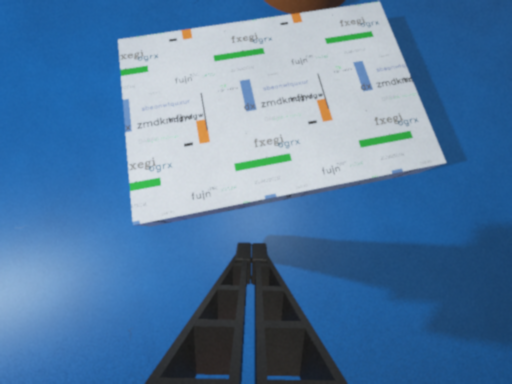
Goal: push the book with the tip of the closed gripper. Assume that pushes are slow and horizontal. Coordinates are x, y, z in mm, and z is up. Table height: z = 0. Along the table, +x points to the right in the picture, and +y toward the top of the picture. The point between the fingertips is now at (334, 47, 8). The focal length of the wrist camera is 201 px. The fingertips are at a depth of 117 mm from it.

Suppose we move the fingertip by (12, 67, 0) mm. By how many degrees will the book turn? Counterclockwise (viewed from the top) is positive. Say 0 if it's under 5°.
0
